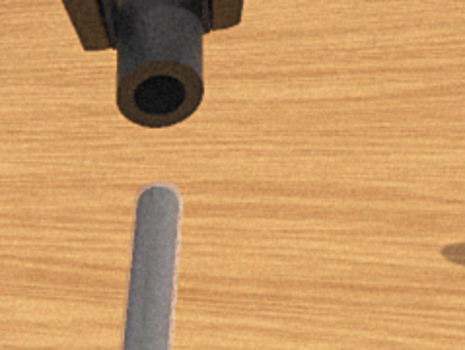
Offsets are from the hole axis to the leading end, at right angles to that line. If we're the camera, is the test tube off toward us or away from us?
toward us

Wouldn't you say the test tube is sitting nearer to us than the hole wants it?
Yes

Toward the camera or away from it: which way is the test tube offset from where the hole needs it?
Toward

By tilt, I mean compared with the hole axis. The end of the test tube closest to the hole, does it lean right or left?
It leans right.
